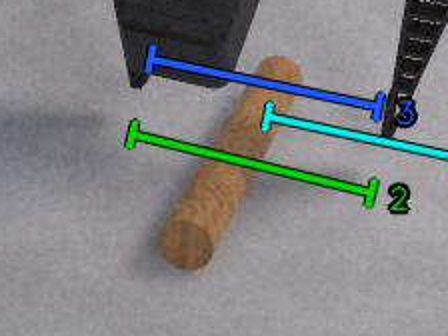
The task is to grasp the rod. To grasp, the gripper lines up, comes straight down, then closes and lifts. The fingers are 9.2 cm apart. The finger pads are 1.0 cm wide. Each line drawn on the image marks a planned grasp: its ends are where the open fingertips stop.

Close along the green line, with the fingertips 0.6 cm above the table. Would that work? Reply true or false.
true
